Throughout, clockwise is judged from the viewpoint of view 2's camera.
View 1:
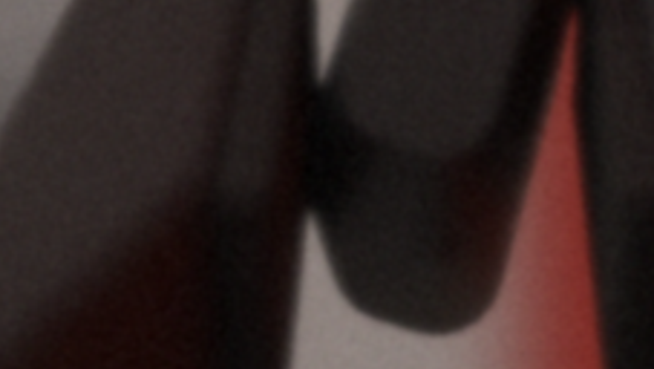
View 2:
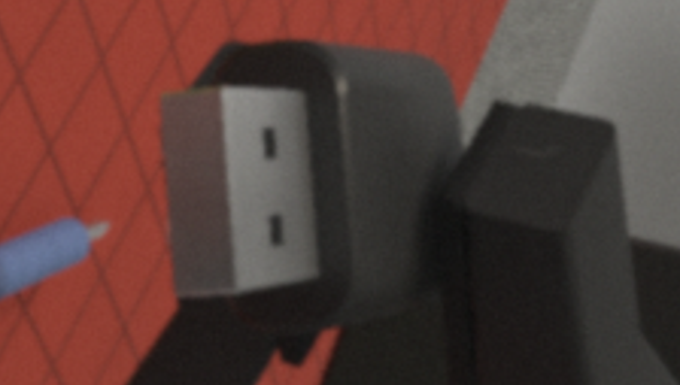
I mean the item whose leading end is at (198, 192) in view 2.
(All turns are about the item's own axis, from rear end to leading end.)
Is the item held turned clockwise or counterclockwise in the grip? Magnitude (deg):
counterclockwise, 17°
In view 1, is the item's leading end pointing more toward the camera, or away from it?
away
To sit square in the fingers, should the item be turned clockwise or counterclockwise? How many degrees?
clockwise, 17°
